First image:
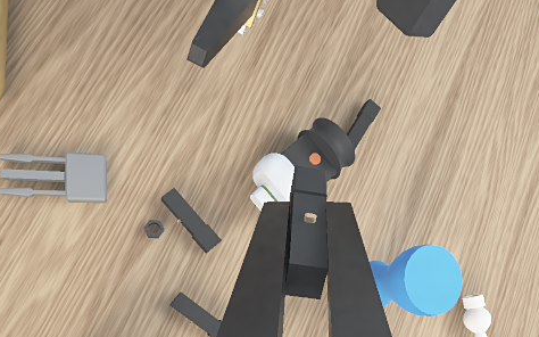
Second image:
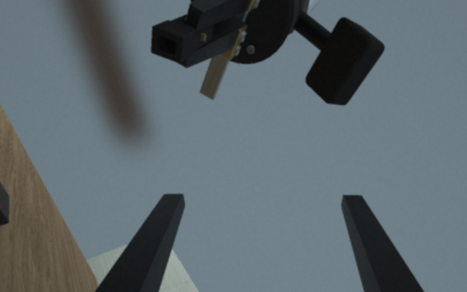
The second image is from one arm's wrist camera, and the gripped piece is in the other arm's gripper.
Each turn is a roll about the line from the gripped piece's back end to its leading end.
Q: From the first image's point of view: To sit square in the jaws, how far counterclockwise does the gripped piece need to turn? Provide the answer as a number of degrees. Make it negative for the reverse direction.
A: 10.0
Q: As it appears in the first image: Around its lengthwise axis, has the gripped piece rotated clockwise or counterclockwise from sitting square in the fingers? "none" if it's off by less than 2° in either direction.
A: clockwise
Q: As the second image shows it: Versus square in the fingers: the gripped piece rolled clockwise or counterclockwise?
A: counterclockwise
